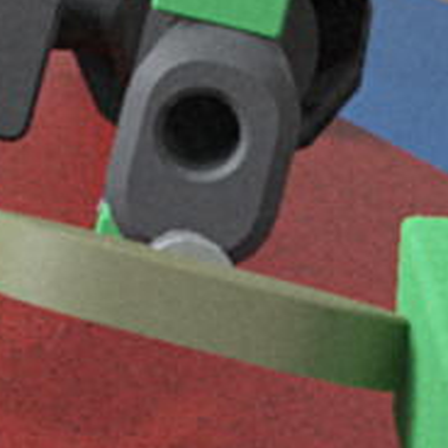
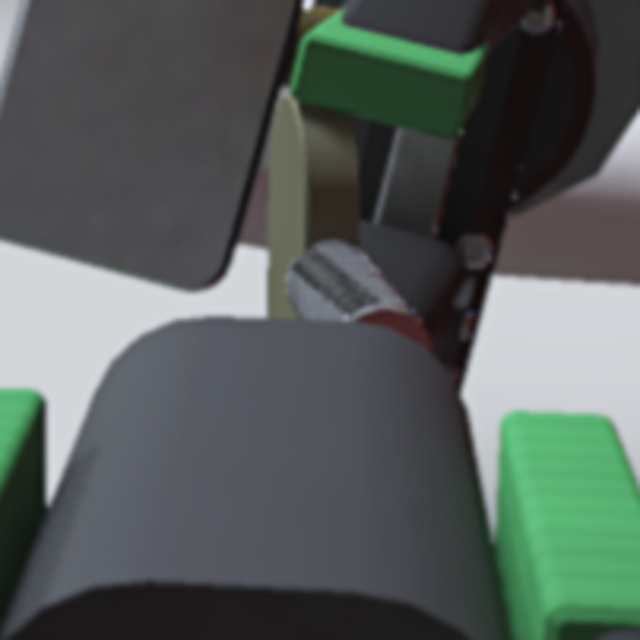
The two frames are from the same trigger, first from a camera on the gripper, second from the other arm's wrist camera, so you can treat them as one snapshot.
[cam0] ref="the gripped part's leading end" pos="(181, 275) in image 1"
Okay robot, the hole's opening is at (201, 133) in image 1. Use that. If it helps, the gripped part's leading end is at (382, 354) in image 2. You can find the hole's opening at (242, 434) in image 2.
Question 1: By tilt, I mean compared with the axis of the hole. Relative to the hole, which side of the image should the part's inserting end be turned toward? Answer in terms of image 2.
Left

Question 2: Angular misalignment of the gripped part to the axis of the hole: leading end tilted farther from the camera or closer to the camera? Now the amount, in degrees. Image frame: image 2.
1.0° closer

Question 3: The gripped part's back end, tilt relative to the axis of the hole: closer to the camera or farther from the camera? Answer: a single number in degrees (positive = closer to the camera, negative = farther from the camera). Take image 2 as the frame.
-1.0

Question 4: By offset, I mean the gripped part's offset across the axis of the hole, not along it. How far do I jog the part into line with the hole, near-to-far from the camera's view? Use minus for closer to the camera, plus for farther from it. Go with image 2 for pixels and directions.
-1 mm

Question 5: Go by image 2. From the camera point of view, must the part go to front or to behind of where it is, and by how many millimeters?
To front, 1 mm

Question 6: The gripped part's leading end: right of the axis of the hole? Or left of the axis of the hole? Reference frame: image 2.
Right

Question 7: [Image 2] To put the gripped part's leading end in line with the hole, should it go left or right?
Left
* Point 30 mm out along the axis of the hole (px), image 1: (190, 181)
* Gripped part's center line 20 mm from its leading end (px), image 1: (185, 287)
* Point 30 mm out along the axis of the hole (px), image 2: (261, 310)
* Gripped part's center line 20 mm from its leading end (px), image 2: (334, 289)
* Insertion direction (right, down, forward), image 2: [-0.10, 0.16, -0.98]
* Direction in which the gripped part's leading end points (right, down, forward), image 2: [0.09, 0.15, -0.98]
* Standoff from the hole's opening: 23 mm
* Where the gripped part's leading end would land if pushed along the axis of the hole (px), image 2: (388, 459)
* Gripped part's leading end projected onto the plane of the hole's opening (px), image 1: (191, 224)

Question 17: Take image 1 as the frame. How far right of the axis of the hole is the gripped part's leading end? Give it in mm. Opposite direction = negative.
-1
